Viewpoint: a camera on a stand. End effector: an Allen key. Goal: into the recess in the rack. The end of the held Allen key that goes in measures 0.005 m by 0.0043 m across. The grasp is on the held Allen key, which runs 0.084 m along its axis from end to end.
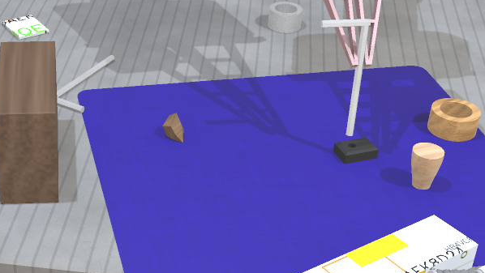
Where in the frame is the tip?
(349, 134)
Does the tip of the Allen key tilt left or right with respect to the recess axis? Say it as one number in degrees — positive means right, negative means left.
1.0
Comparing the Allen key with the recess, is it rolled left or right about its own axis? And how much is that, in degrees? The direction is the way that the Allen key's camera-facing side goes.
Hard to tell from this view: somewhere between 56.0° left and 6.0° right. A closer look or another angle would help.
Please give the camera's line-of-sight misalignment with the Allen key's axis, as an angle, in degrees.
61.9
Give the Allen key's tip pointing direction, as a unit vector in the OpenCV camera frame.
[-0.01, 0.85, 0.53]
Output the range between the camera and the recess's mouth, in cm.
68.5 cm
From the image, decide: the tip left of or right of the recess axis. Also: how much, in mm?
3.0 mm left
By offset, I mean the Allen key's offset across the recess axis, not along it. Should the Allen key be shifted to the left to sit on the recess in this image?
No
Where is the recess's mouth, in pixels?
(352, 145)
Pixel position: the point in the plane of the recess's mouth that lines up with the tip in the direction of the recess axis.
(347, 146)
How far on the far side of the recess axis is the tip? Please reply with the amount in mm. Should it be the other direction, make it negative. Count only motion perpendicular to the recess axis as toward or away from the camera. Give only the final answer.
-1.9
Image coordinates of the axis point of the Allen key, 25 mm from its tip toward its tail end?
(354, 102)
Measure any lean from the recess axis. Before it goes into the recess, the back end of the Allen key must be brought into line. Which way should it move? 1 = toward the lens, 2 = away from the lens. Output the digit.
1
